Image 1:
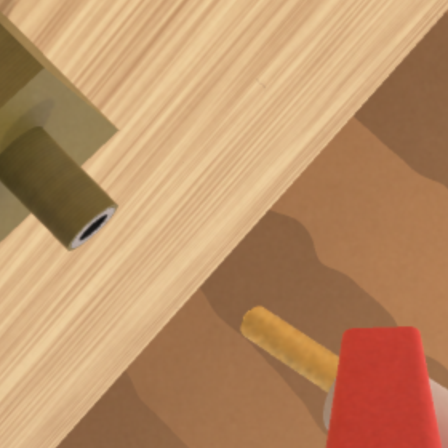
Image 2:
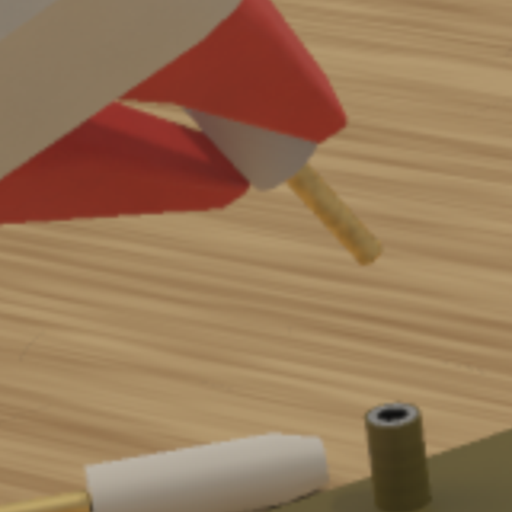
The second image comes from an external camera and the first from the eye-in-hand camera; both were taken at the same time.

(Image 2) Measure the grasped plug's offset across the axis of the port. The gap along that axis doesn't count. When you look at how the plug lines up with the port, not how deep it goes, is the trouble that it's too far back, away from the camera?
Yes
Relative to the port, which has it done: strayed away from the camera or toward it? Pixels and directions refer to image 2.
away
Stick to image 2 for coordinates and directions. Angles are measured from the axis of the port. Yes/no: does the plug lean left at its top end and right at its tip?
yes
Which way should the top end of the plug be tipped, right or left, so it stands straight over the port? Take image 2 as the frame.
It should be tipped right.
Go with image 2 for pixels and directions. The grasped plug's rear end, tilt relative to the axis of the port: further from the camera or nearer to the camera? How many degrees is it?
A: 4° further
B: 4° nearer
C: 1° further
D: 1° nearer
B
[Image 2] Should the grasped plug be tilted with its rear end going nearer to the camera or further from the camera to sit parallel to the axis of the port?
Further
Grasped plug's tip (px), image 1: (250, 319)
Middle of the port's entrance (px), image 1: (93, 227)
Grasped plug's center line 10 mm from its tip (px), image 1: (308, 358)
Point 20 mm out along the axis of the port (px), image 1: (211, 348)
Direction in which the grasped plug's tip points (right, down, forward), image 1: [-0.76, -0.36, 0.54]
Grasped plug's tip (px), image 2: (373, 257)
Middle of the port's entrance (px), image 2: (392, 414)
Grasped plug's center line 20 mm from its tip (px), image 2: (276, 150)
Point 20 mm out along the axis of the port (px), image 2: (376, 279)
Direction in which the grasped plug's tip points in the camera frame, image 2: [0.55, 0.62, 0.55]
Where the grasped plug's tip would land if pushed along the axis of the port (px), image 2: (390, 396)
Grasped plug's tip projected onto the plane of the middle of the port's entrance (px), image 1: (130, 197)
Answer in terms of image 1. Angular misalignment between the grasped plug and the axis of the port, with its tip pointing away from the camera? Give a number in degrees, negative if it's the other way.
32
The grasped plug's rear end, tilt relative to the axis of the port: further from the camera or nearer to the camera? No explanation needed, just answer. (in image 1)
Nearer
